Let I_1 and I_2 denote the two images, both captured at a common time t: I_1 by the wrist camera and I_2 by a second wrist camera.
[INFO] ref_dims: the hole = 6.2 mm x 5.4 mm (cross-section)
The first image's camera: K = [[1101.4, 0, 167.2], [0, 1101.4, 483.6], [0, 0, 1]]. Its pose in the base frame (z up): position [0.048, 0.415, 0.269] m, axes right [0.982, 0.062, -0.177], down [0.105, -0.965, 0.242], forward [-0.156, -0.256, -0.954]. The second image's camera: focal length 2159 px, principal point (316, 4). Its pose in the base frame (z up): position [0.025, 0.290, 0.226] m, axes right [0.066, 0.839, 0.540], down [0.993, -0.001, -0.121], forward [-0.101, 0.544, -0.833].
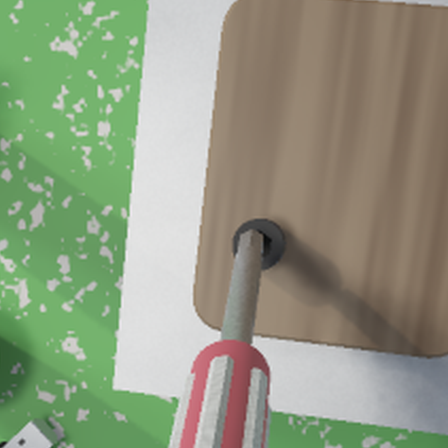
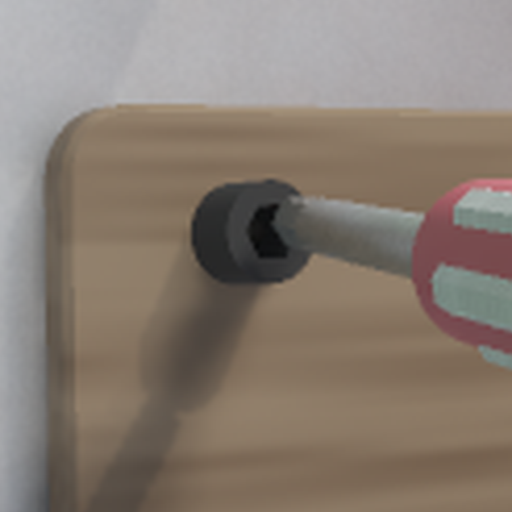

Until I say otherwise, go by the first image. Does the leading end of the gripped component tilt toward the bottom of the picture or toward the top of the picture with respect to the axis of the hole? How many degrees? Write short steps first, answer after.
Leading end at (251, 241)
50 mm back along its center line: (234, 349)
If it were straight, that would be at (219, 250)
The difference has a component of 99.8 px toward the bottom of the picture
At about 6.26 px/mm, that's 99.8 / 6.26 = 15.9 mm
Its tail end leans asin(15.9 / 50) = 19° that way, so its leading end points toward the top of the picture
Final answer: 19 degrees up
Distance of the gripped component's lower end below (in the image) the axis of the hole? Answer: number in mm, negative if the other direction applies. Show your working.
Leading end at (251, 241), hole at (257, 245)
Gap along the axis ≈ 3.5 mm
Pushed straight in, it lands at (253, 240)
Its miss has a component of 4.7 px toward the top of the picture
Scale that way ≈ 4.99 px/mm
Offset = 4.7 / 4.99 = 0.9 mm
Final answer: -0.9
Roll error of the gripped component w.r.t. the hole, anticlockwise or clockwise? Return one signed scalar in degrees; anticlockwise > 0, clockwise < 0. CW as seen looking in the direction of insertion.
4
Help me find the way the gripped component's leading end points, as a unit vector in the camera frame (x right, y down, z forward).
[0.12, -0.54, 0.83]
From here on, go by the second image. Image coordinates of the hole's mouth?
(272, 231)
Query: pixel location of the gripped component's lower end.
(296, 221)
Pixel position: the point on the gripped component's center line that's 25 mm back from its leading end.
(364, 235)
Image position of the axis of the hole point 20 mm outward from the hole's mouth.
(383, 224)
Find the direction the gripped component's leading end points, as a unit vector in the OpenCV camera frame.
[-0.25, 0.05, 0.97]
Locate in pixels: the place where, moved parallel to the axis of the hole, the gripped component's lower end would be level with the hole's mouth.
(278, 222)
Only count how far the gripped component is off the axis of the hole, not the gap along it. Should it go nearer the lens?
Yes
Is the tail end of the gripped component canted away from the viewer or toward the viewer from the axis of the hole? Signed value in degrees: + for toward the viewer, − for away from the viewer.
18
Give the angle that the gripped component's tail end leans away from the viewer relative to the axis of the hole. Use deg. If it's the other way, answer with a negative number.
-18
